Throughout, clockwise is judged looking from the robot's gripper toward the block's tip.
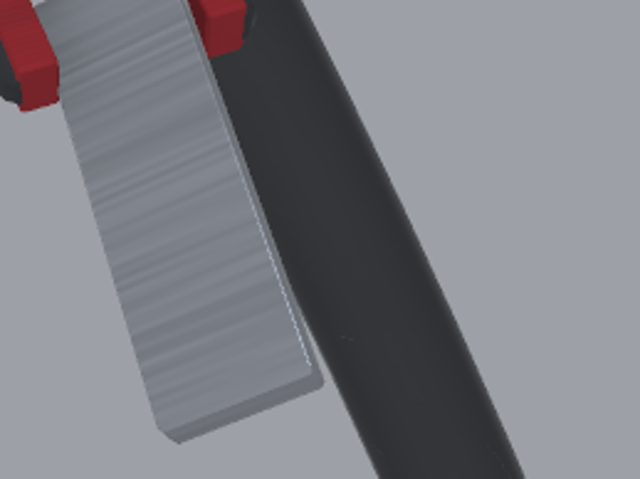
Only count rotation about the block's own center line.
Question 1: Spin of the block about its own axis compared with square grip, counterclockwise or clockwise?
Clockwise

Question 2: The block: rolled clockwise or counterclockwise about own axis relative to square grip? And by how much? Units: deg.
22 degrees clockwise
